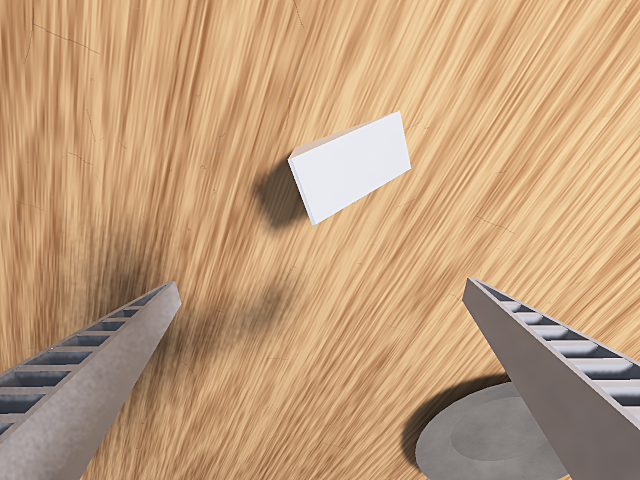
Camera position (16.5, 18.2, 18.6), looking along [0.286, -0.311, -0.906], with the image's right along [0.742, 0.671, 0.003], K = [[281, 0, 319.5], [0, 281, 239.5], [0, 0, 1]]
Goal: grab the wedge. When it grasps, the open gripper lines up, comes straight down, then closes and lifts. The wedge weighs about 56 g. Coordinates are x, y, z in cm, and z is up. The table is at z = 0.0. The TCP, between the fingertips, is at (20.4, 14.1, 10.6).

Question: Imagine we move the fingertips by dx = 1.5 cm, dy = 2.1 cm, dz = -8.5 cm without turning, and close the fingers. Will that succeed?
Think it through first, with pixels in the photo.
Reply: Open fingertips: (281, 202) and (442, 200)
Their height above the table: 2.1 cm
Way in: clear.
The fingers overlap it by 2.7 cm from their tips.
They meet a corner or a slope.
That's too steep for friction to hold.
Answer: No.
